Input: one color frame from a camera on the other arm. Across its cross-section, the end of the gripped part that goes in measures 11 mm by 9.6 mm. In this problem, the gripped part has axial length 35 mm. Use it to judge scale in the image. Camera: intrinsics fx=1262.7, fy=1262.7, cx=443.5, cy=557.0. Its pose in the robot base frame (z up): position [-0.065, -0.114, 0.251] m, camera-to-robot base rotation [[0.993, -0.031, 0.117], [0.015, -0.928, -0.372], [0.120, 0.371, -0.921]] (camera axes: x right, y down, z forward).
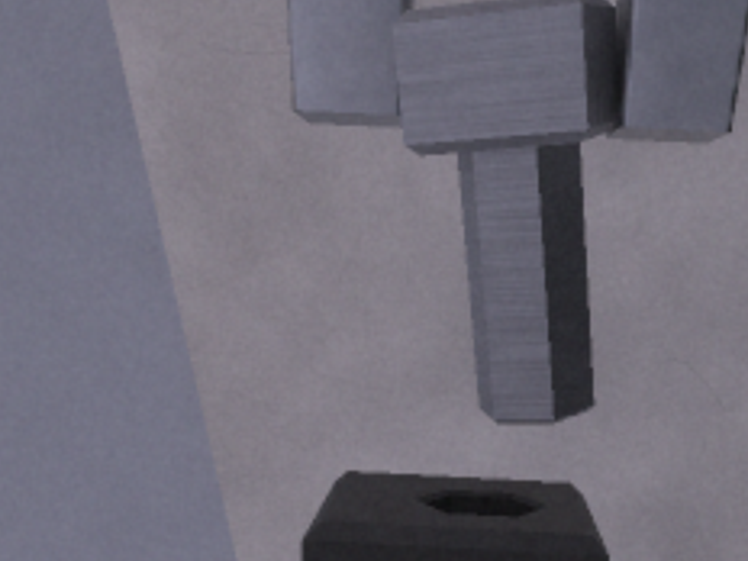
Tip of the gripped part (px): [536, 411]
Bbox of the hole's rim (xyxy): [422, 491, 540, 515]
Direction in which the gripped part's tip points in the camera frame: [0.09, 0.93, 0.35]
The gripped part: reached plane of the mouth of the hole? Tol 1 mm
No
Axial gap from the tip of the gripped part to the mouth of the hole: 8.9 mm
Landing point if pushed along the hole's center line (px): [530, 504]
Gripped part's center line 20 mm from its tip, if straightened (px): [551, 188]
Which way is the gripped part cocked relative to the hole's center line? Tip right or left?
Right
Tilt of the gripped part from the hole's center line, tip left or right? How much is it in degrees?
8° right
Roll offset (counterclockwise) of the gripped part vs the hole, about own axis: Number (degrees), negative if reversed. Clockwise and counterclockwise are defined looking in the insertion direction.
-16
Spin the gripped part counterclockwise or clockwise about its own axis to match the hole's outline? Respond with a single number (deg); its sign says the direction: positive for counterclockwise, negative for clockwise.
+16
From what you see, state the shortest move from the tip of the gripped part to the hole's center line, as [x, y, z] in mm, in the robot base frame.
[-4.6, 0.2, -0.5]
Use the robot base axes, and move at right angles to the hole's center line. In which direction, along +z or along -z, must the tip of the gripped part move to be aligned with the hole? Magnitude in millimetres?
0.5 mm -z
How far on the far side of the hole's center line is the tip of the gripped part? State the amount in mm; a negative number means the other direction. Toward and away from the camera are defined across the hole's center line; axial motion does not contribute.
+0.4
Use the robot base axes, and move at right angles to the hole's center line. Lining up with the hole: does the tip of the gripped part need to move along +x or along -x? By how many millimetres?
4.6 mm -x
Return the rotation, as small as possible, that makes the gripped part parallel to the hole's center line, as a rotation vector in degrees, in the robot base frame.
[-5, -1, -9]
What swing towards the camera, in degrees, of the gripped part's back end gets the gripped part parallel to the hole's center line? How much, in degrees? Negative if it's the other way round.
-7
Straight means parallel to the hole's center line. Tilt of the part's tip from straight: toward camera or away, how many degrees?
Away, 7°
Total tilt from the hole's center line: 10°
